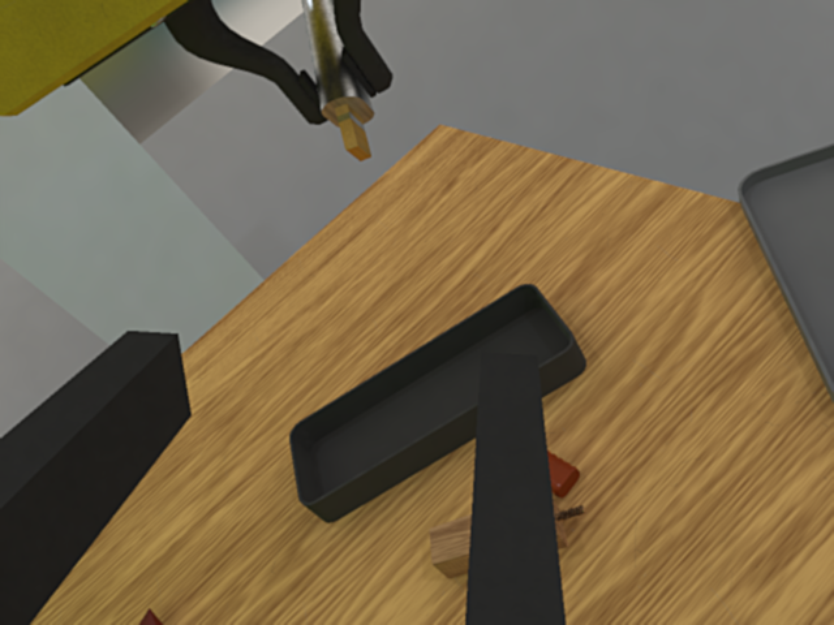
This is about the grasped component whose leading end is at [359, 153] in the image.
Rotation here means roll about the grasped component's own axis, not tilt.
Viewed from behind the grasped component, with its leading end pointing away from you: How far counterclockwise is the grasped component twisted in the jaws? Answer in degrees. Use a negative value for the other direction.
+7
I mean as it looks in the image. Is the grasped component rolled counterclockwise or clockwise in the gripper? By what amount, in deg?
7 degrees clockwise
